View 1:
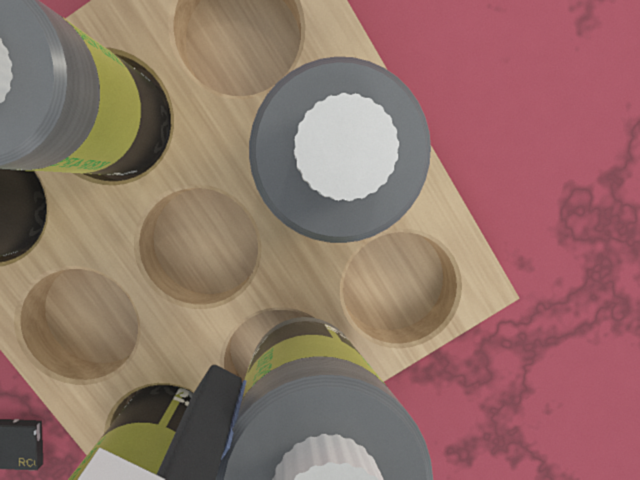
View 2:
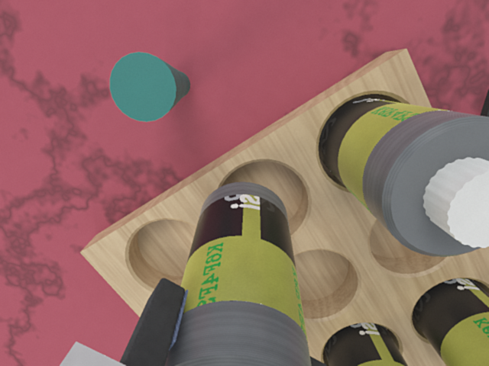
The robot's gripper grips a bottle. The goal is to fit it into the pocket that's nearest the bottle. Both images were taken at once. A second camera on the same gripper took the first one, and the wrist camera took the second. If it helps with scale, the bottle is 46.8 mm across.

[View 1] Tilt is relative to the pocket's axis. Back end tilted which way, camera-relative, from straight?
Toward the camera.

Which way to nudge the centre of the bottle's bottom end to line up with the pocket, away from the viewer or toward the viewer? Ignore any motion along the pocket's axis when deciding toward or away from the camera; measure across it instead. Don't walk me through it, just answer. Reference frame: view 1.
Away

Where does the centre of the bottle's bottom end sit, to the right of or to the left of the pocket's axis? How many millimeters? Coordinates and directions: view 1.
Right, 11 mm

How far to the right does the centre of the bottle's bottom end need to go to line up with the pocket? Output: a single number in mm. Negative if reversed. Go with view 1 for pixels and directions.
-11
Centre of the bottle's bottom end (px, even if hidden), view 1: (304, 370)
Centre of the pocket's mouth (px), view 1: (280, 365)
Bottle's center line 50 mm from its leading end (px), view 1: (312, 412)
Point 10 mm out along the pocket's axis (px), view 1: (279, 375)
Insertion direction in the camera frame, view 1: [-0.03, -0.15, 0.99]
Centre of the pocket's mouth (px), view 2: (262, 206)
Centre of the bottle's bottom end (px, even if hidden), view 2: (243, 217)
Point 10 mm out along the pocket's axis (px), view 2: (263, 213)
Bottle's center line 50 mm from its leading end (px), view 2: (240, 289)
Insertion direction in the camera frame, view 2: [0.01, -0.33, 0.94]
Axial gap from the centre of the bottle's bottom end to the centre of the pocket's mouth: 10 mm
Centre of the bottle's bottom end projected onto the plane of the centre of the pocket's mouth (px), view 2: (243, 210)
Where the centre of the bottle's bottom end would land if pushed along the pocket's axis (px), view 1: (303, 360)
